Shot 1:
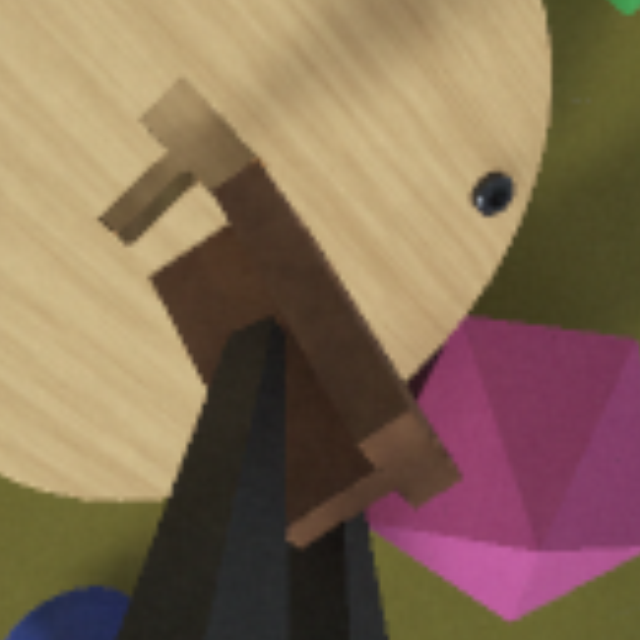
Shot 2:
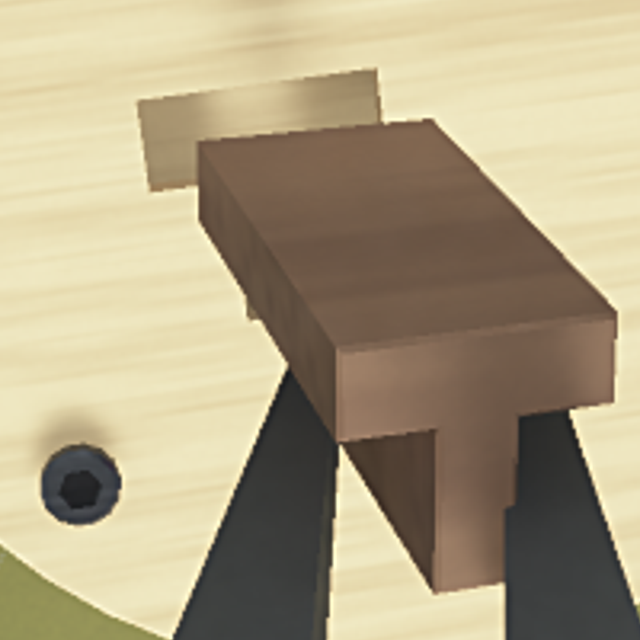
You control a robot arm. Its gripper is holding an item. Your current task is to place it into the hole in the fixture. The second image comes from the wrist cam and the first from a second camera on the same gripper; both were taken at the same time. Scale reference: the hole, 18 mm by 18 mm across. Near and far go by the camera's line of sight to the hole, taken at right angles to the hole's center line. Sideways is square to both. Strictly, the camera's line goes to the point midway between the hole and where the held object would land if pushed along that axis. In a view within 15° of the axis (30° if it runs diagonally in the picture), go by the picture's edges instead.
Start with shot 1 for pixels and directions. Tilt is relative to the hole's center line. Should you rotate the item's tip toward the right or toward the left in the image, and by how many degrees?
Toward the left, 9°
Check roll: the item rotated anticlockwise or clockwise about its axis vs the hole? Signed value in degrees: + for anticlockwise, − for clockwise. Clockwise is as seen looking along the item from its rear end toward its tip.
-5
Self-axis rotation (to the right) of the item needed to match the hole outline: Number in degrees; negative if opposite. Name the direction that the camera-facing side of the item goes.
-5
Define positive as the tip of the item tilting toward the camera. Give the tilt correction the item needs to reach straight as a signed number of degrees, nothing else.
-9
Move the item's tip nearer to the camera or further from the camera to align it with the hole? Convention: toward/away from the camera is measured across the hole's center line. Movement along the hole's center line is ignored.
Nearer
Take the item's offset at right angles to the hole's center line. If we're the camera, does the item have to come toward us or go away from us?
toward us
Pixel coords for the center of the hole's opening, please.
(170, 178)
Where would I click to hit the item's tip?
(222, 242)
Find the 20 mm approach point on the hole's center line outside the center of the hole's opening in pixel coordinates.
(251, 268)
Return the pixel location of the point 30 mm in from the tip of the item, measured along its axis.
(341, 453)
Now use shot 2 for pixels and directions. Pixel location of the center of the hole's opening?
(272, 201)
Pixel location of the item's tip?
(315, 240)
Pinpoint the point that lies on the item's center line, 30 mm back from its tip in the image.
(449, 424)
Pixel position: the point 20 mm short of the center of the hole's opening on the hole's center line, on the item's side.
(299, 263)
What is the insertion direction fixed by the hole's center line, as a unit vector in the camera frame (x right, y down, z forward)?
[-0.19, -0.22, 0.96]
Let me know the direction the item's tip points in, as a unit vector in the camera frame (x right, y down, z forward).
[-0.34, -0.36, 0.87]
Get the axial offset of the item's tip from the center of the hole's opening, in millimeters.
12 mm
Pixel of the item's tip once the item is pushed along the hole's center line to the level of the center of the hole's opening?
(298, 204)
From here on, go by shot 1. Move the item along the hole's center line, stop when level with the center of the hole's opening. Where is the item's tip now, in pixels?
(176, 190)
